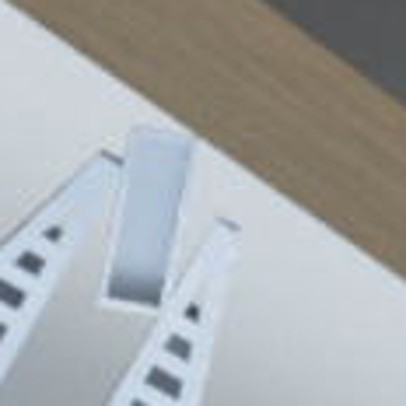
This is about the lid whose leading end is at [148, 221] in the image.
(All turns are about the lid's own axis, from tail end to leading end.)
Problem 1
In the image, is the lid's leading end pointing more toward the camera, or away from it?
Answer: Toward
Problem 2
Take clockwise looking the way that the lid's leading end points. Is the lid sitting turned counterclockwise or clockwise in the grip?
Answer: Clockwise
